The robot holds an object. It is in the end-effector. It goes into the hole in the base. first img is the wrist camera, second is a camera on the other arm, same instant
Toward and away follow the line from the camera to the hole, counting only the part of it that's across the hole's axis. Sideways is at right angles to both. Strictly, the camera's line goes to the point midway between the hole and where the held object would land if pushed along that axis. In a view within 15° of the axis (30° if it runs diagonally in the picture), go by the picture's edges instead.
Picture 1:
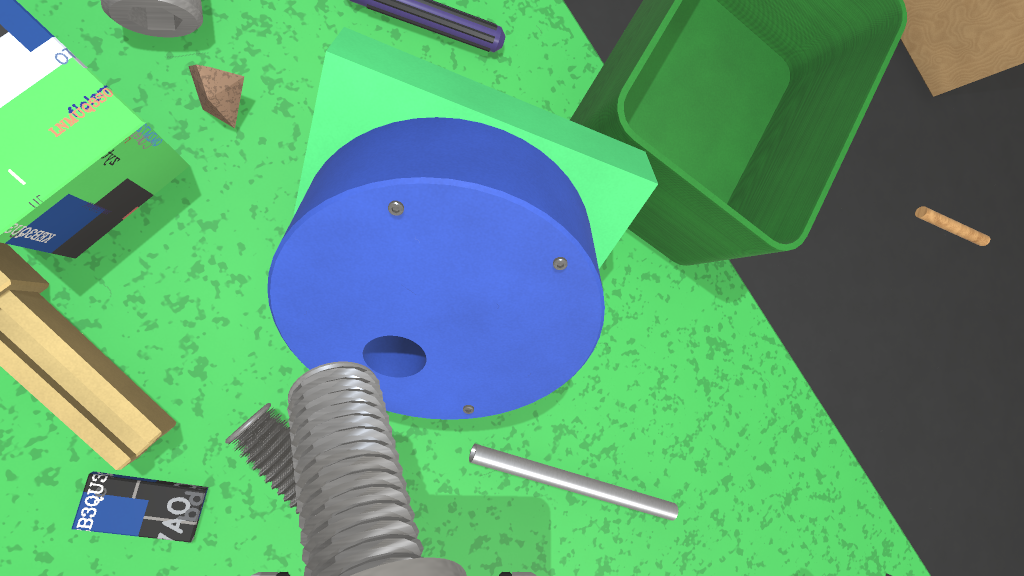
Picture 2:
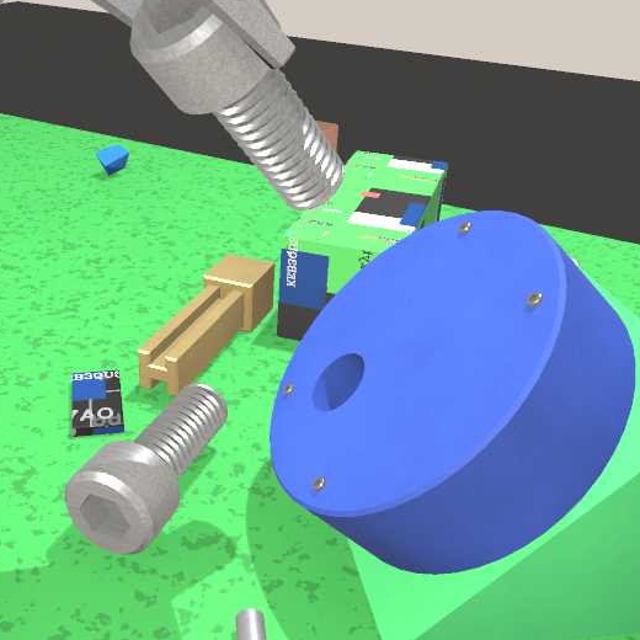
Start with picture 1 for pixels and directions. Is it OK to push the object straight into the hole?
No. Tilt the object's rear end 20° left and 7° away from the camera, pivoting on its leading end. Shift the object 13.3 mm right and 37.6 mm away from the camera. Then guide it straight in.
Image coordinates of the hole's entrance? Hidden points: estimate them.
x=394, y=357
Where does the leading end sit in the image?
x=333, y=390
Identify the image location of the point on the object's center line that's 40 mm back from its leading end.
x=366, y=566
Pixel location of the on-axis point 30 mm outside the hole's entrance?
x=378, y=436
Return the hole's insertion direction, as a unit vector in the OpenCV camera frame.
[0.00, -0.66, 0.75]
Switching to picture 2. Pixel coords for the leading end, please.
x=314, y=183
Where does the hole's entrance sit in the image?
x=337, y=382
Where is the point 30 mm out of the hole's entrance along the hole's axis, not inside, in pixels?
x=269, y=326
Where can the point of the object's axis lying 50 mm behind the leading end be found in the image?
x=219, y=54
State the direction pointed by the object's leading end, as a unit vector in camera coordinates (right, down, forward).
[0.50, 0.43, 0.75]
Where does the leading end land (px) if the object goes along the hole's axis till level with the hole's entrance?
x=410, y=276
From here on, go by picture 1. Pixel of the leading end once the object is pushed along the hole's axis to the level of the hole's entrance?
x=371, y=264
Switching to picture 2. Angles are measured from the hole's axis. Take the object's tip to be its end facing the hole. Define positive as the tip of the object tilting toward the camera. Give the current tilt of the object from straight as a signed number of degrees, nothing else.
-21
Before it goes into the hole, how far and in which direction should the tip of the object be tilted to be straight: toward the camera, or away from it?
21° toward the camera
